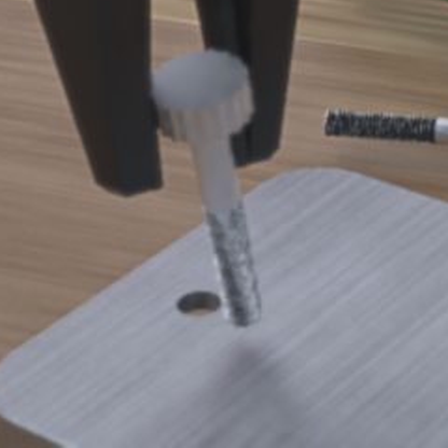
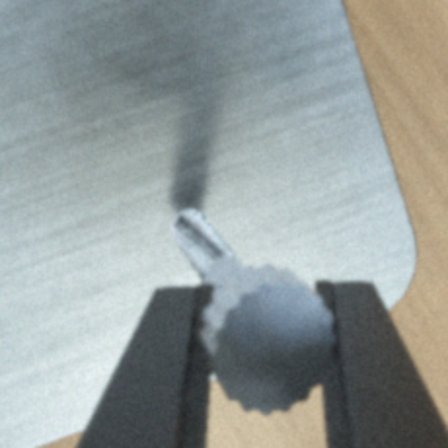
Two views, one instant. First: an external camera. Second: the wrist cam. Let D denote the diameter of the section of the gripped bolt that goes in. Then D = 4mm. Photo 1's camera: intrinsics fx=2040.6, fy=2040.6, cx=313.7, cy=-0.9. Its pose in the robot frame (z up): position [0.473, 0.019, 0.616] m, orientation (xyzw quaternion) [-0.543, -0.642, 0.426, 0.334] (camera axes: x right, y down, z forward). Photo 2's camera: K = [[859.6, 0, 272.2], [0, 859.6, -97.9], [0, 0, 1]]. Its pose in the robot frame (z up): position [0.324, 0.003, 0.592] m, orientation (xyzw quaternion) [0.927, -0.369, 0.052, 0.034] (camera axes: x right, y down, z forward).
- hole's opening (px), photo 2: (191, 292)
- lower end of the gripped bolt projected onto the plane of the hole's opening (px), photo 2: (188, 217)
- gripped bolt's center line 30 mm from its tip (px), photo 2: (271, 342)
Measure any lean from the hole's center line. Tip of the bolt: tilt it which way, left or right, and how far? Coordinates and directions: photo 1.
6.1° to the left
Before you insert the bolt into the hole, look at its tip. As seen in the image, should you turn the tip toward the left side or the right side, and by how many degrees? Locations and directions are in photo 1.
The left side, 6.1 degrees
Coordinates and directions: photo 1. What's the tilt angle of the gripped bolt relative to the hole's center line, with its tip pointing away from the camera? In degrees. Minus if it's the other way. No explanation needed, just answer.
10.2
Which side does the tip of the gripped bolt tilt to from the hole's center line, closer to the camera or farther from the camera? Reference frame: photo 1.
farther
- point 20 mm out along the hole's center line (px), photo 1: (188, 138)
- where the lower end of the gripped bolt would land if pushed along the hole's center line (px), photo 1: (245, 337)
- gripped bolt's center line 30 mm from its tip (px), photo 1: (199, 88)
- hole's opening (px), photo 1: (199, 303)
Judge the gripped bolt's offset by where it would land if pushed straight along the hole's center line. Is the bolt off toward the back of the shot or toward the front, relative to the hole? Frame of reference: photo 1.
Toward the front
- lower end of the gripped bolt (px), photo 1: (244, 316)
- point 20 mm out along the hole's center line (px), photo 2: (197, 400)
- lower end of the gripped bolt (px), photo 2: (188, 227)
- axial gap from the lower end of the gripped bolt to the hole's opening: 3 mm
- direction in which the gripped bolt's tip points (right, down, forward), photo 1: [0.13, 0.81, 0.57]
